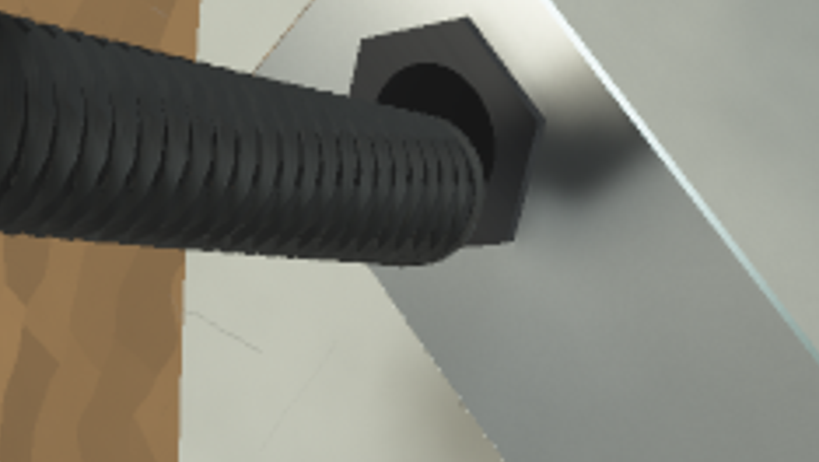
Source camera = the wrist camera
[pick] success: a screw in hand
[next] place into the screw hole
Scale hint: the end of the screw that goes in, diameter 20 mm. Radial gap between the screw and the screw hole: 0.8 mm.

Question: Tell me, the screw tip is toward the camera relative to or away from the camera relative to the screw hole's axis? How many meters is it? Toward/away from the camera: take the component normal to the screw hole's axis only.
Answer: Toward, 0.0073 m
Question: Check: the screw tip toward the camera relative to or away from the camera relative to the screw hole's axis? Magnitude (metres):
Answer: Toward, 0.0073 m
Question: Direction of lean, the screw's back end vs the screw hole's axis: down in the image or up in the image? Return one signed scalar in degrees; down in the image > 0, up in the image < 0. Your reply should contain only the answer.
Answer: -14
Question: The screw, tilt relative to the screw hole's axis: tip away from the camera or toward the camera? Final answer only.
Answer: Away
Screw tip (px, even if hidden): (421, 191)
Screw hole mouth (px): (431, 139)
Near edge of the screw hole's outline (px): (491, 120)
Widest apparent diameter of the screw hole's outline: 154 px
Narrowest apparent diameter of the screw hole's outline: 120 px
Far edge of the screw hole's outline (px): (375, 156)
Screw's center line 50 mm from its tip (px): (159, 150)
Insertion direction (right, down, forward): [0.54, -0.07, 0.84]
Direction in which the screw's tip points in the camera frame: [0.46, 0.20, 0.87]
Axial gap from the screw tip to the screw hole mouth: 0.0143 m
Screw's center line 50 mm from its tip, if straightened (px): (129, 281)
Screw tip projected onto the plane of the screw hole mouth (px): (484, 171)
